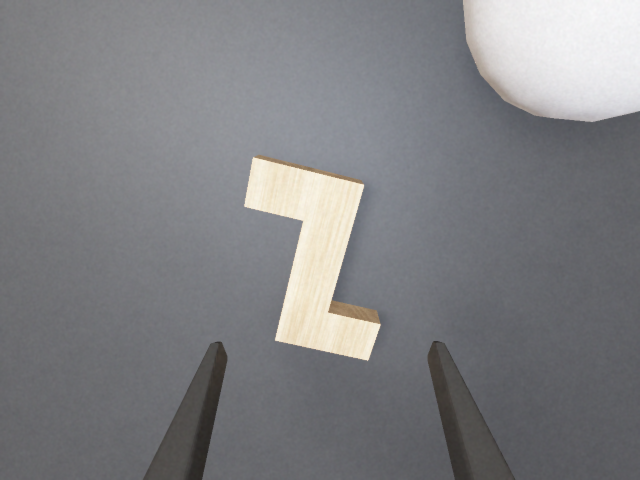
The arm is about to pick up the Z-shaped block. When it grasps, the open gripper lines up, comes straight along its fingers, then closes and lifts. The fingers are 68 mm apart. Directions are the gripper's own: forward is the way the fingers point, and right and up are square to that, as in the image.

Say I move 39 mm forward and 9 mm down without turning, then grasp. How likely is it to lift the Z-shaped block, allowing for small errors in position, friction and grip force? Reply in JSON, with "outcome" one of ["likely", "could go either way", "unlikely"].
{"outcome": "likely"}
